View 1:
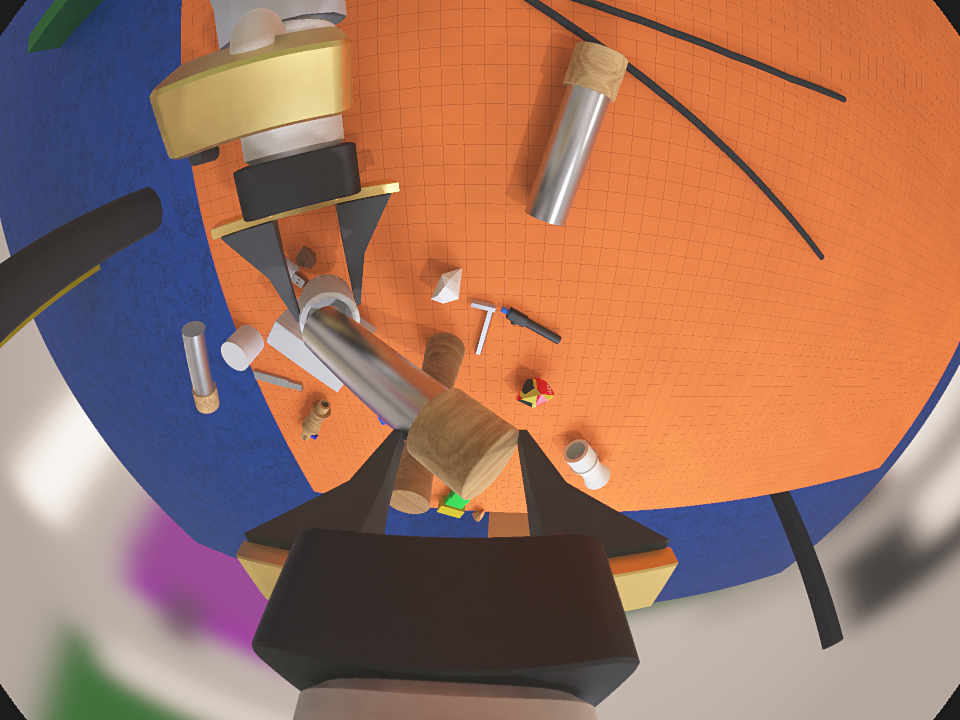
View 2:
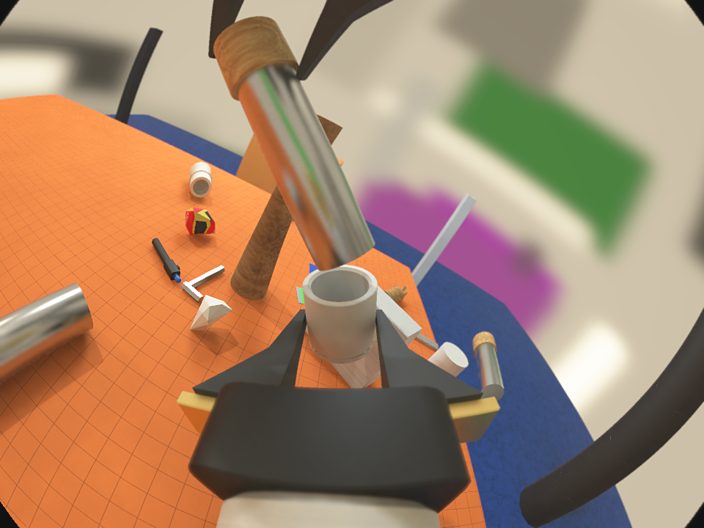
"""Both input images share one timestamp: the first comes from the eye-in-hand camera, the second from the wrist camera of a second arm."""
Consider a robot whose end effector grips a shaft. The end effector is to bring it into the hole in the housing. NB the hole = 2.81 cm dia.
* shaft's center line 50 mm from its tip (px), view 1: (379, 376)
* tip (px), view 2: (345, 255)
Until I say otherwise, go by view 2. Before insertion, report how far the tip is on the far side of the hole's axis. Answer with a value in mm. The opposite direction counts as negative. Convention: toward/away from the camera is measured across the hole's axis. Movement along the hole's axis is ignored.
-3.4
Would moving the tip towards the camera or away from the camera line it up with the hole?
away
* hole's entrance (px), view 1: (329, 321)
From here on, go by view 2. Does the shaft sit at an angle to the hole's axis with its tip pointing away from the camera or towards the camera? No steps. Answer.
towards
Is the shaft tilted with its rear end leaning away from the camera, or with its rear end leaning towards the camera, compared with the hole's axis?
away
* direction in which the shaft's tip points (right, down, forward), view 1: [-0.76, -0.47, 0.45]
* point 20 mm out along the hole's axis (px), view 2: (338, 244)
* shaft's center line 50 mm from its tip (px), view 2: (297, 150)
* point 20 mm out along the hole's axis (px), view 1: (332, 336)
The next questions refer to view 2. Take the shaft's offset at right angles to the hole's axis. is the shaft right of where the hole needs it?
yes
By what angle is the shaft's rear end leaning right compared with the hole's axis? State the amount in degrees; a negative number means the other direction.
-23
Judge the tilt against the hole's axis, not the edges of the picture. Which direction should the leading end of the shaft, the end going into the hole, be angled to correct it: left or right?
left
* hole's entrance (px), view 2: (339, 282)
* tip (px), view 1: (324, 329)
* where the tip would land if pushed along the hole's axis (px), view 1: (323, 318)
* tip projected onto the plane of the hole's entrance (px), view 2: (346, 286)
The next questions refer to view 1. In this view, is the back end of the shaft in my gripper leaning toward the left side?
No
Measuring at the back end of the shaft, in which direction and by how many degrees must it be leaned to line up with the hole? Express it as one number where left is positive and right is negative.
+25°
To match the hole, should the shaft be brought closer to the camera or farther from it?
Farther
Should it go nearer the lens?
No
